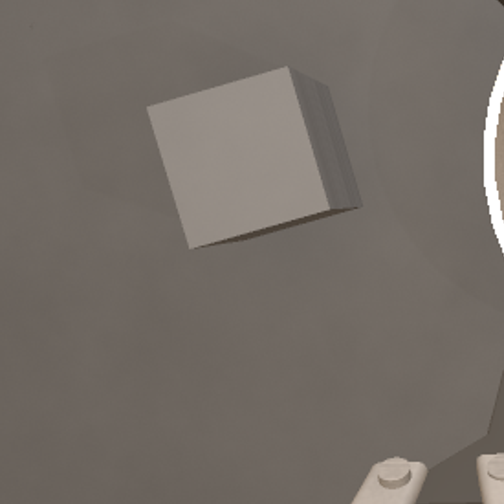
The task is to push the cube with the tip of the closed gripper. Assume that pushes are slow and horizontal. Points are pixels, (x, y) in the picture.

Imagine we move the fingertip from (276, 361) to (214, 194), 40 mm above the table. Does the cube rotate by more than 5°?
Yes
